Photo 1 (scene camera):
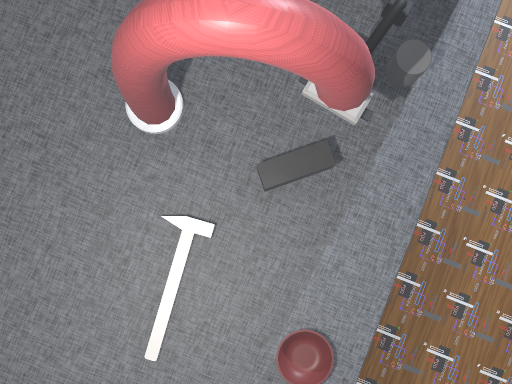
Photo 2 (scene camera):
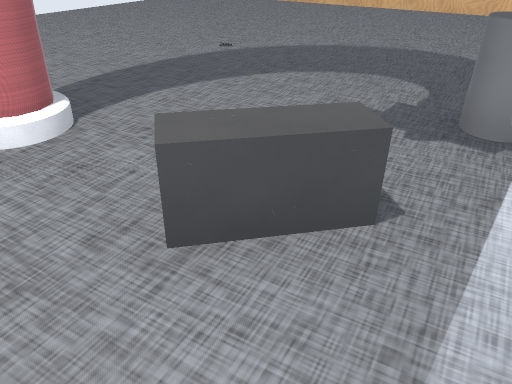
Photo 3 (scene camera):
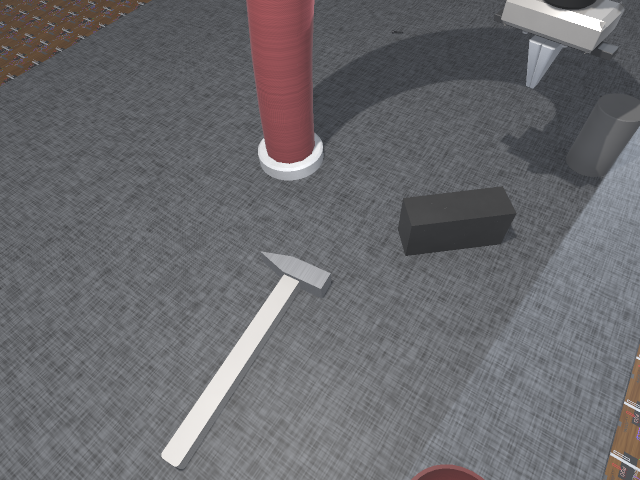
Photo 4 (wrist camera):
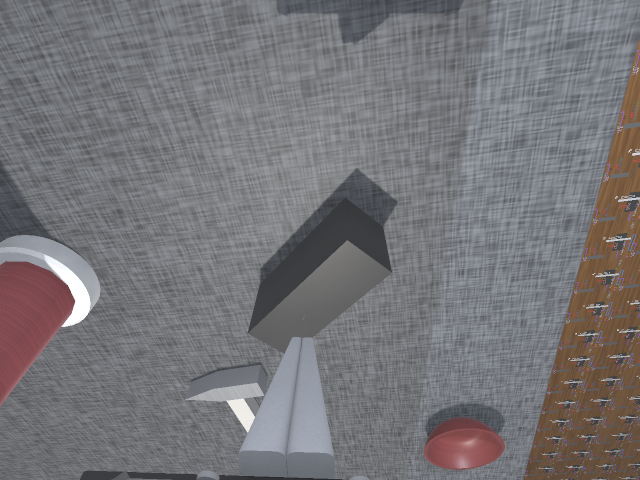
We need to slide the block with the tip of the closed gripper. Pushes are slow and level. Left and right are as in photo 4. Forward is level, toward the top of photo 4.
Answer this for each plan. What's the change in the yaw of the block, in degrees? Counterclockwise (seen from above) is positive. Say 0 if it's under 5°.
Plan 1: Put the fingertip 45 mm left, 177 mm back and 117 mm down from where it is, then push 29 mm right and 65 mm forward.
0
